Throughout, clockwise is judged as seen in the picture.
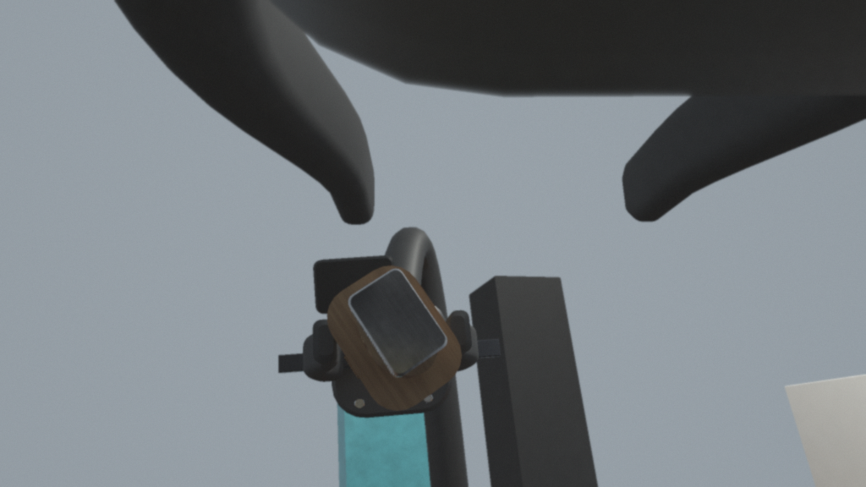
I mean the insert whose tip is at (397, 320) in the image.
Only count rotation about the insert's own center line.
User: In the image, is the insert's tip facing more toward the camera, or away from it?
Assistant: toward
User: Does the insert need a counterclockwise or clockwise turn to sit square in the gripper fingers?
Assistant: clockwise
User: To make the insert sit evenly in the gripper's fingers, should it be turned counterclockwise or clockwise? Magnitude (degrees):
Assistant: clockwise, 30 degrees
